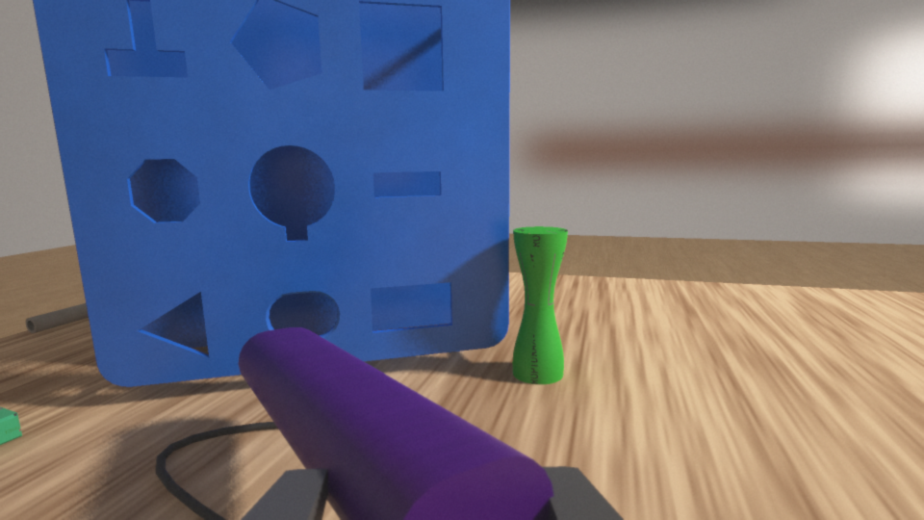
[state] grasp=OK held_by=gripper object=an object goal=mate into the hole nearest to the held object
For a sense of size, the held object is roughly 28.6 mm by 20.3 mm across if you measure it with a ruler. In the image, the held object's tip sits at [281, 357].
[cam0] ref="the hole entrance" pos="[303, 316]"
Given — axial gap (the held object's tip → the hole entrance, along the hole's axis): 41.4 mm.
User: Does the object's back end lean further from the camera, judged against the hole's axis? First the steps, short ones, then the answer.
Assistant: Tip at [281, 357]
50 mm back along its center line: [323, 394]
If it were straight, that would be at [262, 428]
The difference has a component of 36.5 px nearer to the camera
At about 3.54 px/mm, that's 36.5 / 3.54 = 10.3 mm
Its back end leans asin(10.3 / 50) = 12° that way, so its tip points further from the camera
Answer: no

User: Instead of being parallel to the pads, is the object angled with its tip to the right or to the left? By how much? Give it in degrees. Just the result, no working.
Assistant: 29 degrees left

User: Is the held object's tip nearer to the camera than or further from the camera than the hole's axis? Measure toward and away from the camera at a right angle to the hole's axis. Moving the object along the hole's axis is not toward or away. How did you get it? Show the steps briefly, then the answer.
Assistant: Tip at [281, 357], hole at [303, 316]
Gap along the axis ≈ 41.4 mm
Pushed straight in, it lands at [291, 321]
Its miss has a component of 6.7 px further from the camera
Scale that way ≈ 2.22 px/mm
Offset = 6.7 / 2.22 = 3.0 mm
Answer: further
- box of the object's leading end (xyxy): [238, 327, 321, 387]
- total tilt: 20 degrees
